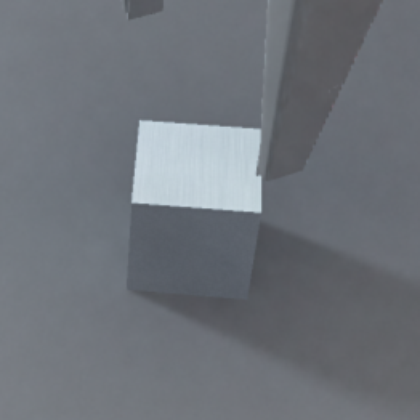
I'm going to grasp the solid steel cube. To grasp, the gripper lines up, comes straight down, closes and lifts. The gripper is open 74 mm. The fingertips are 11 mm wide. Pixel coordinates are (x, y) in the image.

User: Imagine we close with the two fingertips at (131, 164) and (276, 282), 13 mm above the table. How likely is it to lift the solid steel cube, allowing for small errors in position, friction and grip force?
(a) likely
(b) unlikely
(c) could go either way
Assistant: a
